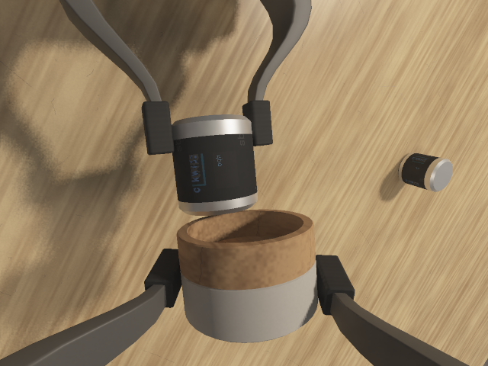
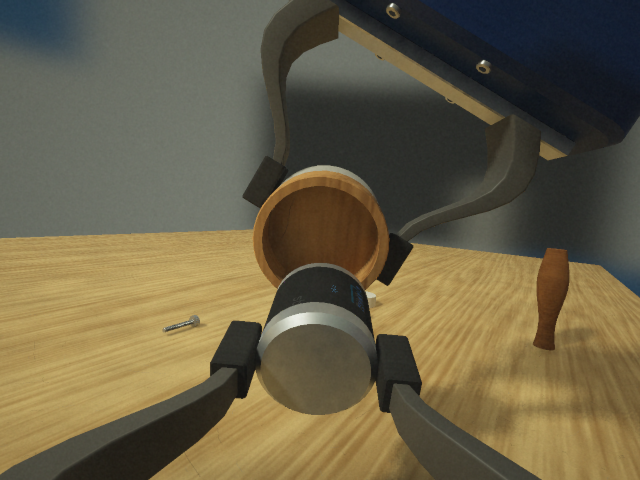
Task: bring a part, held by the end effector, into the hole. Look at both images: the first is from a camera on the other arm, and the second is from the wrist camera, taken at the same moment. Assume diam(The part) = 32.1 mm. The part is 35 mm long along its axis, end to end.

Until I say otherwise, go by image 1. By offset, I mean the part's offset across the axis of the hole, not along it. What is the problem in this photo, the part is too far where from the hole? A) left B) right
A
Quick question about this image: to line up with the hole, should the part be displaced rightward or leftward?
It should be displaced rightward.
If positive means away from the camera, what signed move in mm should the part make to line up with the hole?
-18.5 mm
